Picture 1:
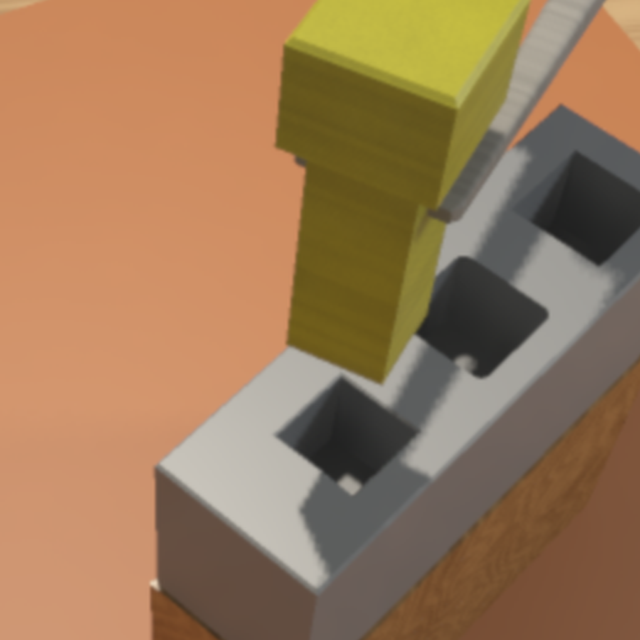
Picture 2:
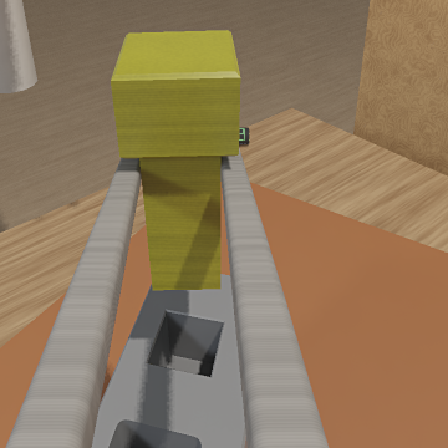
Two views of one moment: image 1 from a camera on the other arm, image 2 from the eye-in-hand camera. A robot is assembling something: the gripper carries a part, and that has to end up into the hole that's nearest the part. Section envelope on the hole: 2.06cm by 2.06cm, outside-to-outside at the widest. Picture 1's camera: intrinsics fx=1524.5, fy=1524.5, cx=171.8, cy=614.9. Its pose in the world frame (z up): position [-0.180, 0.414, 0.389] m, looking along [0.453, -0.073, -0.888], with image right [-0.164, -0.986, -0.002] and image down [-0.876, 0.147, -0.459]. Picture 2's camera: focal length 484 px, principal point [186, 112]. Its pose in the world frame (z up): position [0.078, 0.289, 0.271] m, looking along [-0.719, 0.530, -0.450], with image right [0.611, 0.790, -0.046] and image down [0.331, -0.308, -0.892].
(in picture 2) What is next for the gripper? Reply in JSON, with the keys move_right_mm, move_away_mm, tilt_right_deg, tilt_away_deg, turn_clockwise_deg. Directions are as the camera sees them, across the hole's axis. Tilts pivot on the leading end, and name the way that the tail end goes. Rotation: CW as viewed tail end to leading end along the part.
{"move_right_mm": -1.5, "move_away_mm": -0.5, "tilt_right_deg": -1, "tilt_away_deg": 3, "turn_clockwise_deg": 14}
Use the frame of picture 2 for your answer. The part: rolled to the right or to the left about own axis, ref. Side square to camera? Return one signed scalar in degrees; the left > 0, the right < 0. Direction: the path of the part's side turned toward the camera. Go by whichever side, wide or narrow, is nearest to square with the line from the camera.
+3
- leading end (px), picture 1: [356, 329]
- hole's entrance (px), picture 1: [347, 433]
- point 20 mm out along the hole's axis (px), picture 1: [357, 374]
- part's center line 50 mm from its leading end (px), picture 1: [392, 117]
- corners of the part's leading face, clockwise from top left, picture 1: [332, 274], [426, 313], [382, 386], [285, 344]
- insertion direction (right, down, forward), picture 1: [0.00, 0.46, 0.89]
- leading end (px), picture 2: [186, 263]
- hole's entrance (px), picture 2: [187, 341]
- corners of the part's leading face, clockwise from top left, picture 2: [156, 241], [217, 240], [220, 289], [152, 290]
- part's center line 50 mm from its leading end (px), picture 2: [180, 121]
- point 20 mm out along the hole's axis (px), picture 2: [184, 297]
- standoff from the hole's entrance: 34 mm
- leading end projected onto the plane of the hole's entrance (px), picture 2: [191, 339]
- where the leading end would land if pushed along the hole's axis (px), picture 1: [339, 432]
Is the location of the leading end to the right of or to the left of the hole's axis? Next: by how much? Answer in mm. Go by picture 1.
left, 2 mm
